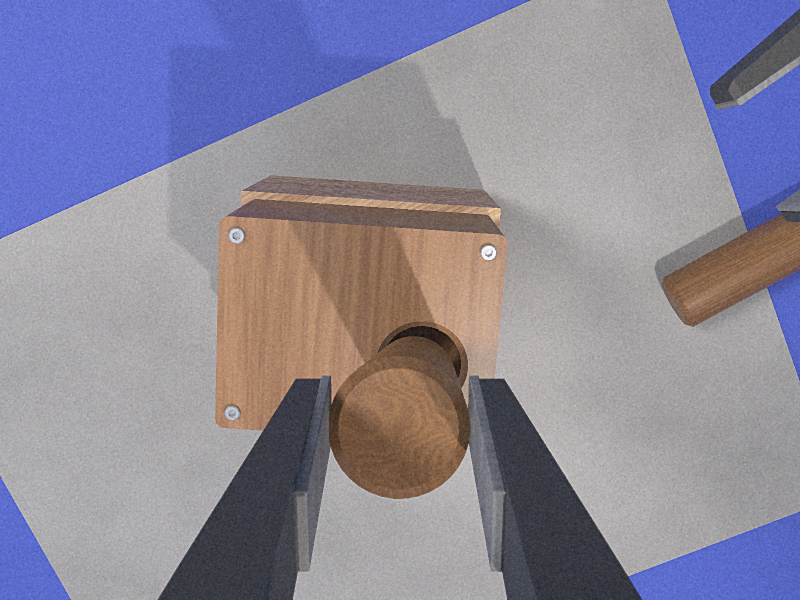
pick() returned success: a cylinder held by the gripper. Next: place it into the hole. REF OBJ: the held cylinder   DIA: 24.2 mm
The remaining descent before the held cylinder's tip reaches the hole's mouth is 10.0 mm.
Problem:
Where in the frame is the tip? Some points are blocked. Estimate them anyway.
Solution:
x=413, y=376
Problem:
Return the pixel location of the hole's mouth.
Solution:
x=421, y=366
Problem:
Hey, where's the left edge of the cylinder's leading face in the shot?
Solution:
x=379, y=378
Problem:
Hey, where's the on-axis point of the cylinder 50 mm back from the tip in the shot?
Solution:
x=408, y=393
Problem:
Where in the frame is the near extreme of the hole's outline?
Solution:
x=420, y=327
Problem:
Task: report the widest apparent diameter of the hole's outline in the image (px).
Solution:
80 px
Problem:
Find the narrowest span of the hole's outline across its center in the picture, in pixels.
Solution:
76 px
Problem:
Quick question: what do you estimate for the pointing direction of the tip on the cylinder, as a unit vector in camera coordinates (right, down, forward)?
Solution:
[0.04, 0.01, 1.00]
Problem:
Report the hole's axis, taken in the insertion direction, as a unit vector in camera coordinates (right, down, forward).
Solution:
[0.01, -0.22, 0.98]
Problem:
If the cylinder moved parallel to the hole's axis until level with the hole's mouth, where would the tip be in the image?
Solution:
x=413, y=366
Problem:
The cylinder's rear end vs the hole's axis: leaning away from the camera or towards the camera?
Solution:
towards
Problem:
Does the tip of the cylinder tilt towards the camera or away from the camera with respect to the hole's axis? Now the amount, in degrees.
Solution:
away, 13°
